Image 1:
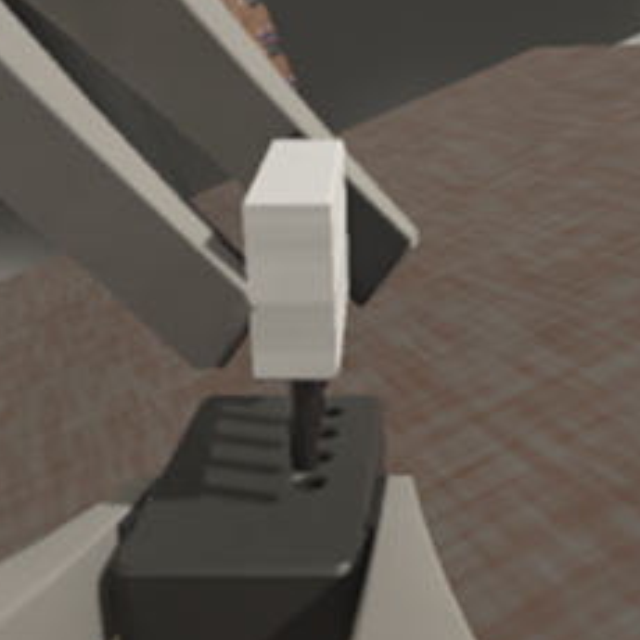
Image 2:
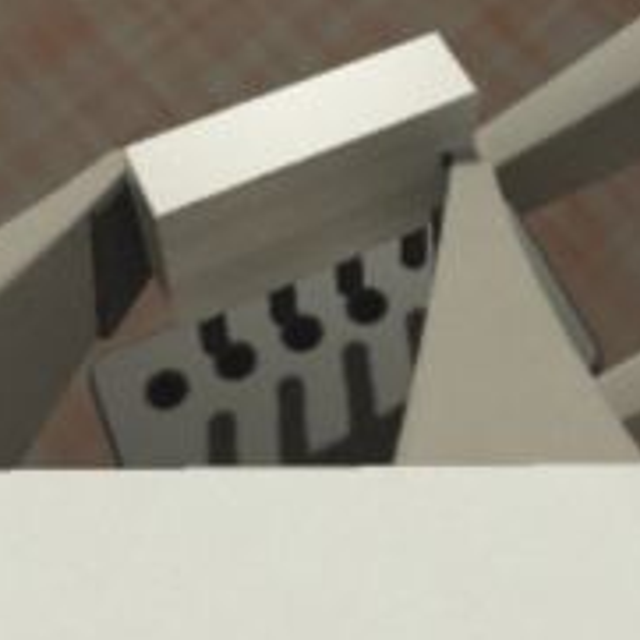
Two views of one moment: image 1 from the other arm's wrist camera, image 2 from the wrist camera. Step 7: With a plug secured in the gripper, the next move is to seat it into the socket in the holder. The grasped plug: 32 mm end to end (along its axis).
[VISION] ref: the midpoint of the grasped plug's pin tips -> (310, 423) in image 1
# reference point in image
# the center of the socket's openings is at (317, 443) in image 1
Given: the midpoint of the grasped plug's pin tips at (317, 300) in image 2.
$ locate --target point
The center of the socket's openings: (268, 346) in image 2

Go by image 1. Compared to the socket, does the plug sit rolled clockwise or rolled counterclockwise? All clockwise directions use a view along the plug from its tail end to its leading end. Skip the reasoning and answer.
Counterclockwise
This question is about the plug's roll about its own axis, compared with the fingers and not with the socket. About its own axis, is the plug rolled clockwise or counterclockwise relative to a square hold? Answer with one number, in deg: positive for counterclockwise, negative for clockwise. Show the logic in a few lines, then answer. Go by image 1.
Across its leading end, its midline runs from (298, 423) to (323, 423)
Square in the fingers, that would run from (300, 421) to (321, 425)
So it's rolled about 29° counterclockwise
=> 29
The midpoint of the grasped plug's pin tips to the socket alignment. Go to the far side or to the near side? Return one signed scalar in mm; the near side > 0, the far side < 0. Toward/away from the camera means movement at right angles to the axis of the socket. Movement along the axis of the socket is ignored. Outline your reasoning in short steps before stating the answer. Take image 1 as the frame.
Image 1: leading end at (310, 423), socket at (317, 443)
Image 2: leading end at (317, 300), socket at (268, 346)
Let g be the gap along the axis, d the offset away from image 1's camera, and s the offset to the right in image 1
s ≈ -0.8 mm
In image 1 it looks 2.6 mm out along the axis: 0.92 g + 0.38 d = 2.6
In image 2 it looks 6.3 mm across the axis (right is positive): -0.96 d - 0.29 s = 6.3
Solving: g = 5.4 mm, d = -6.3 mm
=> -6.3
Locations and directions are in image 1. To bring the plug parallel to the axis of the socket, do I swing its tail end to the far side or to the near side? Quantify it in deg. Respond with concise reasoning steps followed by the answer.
If it were straight, the plug would be seen about 68° from end-on
It's seen about 66° from end-on
Its tail end leans 68 - 66 = 2° to the near side, so its leading end points to the far side
=> 2 deg to the far side
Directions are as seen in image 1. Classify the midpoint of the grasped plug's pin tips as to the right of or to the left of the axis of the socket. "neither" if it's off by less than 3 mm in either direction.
neither
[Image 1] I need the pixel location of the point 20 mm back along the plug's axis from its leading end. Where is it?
(303, 270)
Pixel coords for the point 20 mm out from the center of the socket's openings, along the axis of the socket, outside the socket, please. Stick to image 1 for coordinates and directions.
(311, 297)
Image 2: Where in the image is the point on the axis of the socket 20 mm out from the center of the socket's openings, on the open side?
(247, 250)
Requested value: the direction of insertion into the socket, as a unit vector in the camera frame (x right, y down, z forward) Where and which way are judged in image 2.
[-0.01, 0.66, 0.75]
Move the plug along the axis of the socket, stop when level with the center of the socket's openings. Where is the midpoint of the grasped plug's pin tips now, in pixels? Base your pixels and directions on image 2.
(320, 325)
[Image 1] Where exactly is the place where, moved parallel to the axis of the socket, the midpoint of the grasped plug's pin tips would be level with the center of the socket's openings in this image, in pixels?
(312, 463)
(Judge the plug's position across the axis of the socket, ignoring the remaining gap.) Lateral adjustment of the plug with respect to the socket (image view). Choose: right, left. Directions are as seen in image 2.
Left
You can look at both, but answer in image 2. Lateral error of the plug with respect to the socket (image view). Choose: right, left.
Right
